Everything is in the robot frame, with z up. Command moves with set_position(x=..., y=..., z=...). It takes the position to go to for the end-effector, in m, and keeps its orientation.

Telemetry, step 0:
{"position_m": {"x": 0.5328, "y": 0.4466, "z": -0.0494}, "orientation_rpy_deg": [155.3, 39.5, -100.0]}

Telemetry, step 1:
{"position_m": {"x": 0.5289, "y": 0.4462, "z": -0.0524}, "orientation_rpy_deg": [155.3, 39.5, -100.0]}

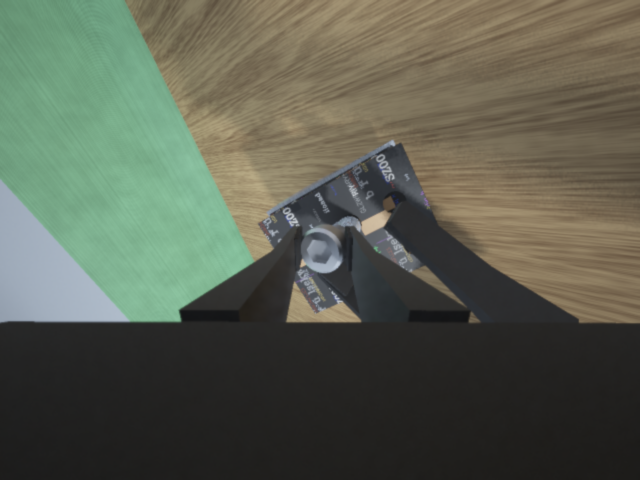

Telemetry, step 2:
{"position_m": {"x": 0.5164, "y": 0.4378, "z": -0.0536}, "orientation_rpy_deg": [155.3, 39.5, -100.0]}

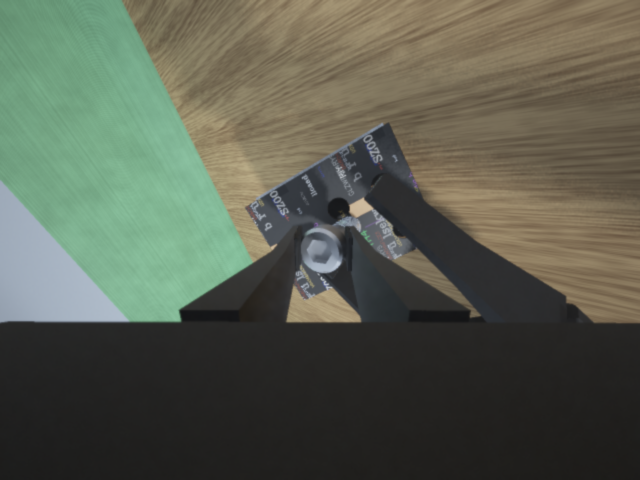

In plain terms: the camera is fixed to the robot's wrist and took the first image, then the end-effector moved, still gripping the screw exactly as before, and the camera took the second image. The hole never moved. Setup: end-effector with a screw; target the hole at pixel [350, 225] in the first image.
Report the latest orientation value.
[155.3, 39.5, -100.0]
